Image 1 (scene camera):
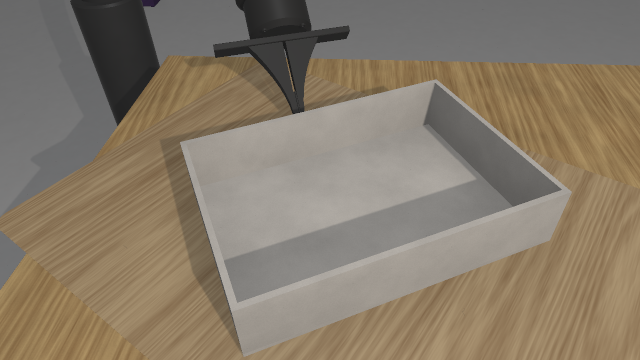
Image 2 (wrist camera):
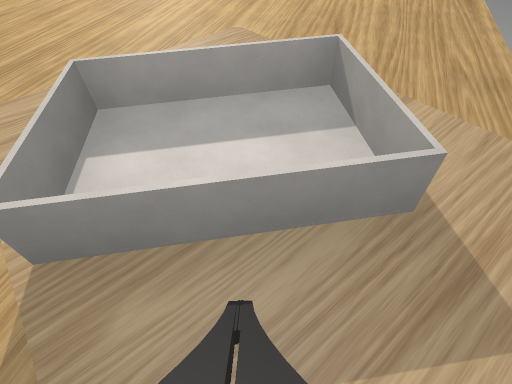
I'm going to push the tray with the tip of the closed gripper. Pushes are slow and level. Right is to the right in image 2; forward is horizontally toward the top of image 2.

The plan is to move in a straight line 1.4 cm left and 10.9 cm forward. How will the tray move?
It slides along with almost no turn.

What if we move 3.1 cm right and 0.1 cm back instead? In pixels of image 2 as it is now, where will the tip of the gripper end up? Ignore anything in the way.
(312, 307)

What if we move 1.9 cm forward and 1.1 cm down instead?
(243, 276)

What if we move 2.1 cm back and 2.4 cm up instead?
(233, 342)
